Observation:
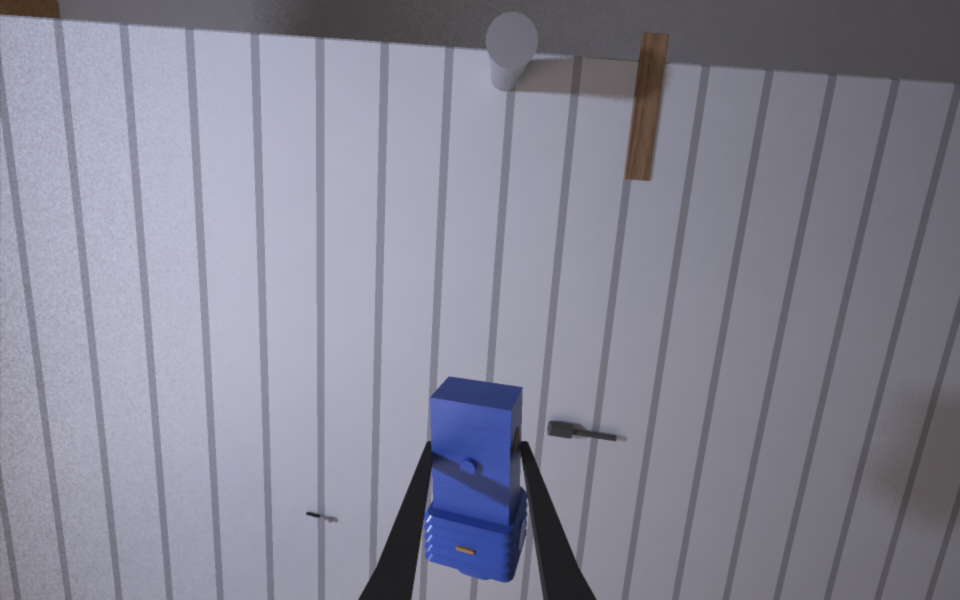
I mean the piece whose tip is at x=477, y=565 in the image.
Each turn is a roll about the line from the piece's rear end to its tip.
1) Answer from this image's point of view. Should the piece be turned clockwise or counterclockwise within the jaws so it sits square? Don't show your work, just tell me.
counterclockwise
